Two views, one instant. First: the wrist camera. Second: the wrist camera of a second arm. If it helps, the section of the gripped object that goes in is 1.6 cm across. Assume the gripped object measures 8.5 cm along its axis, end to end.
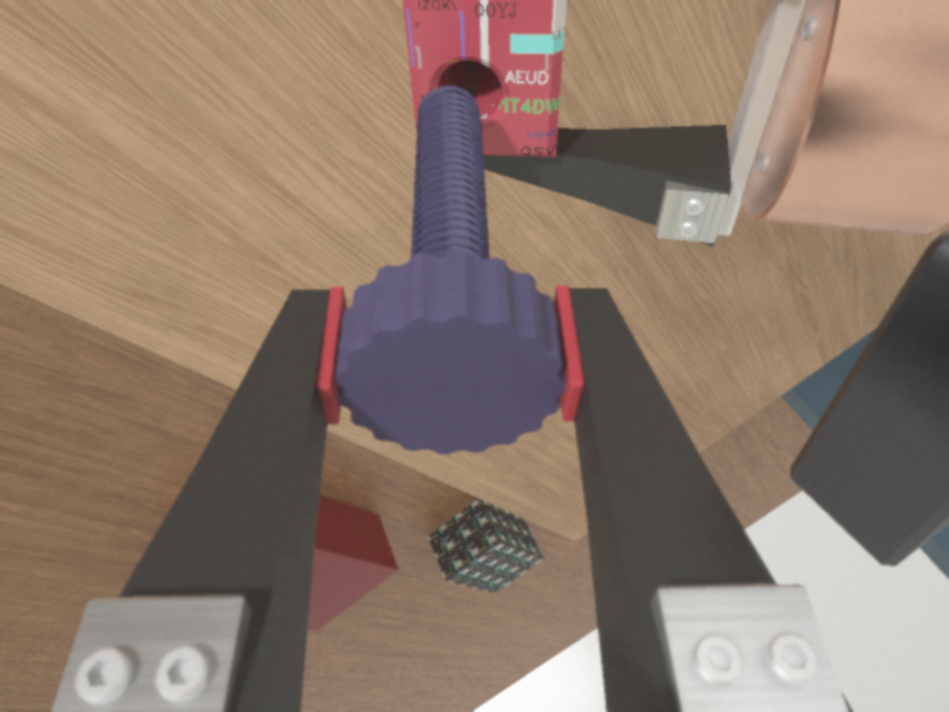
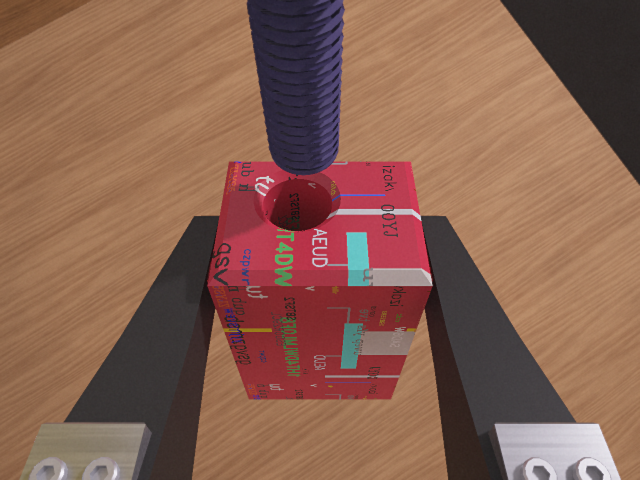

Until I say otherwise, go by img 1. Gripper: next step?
Swing the gripped object's back end 7° left, pivoting on its leading end. Shift the gripped object 3.9 mm right and 1.1 mm away from the camera. Then slide it straight in.
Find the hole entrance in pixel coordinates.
(469, 96)
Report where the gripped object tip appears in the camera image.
(449, 114)
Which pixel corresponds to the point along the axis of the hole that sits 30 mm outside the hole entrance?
(455, 163)
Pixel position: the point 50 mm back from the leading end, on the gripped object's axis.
(450, 251)
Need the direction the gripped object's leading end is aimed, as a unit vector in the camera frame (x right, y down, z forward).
[-0.03, -0.77, 0.64]
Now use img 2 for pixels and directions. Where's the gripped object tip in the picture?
(304, 149)
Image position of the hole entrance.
(297, 198)
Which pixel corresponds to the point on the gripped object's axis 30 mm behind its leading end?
(297, 32)
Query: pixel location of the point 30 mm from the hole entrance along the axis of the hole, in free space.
(291, 92)
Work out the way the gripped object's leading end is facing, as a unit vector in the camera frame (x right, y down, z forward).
[0.01, 0.50, 0.87]
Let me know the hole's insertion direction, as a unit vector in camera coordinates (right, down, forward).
[0.00, 0.61, 0.79]
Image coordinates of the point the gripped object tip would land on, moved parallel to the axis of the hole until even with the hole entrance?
(305, 187)
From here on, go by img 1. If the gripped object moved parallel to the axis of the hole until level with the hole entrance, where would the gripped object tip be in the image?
(455, 88)
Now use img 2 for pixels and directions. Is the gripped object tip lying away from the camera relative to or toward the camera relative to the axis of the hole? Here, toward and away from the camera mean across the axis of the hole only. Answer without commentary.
away
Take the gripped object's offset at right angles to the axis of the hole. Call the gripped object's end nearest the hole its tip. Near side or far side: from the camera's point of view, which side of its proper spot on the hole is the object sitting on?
Far side
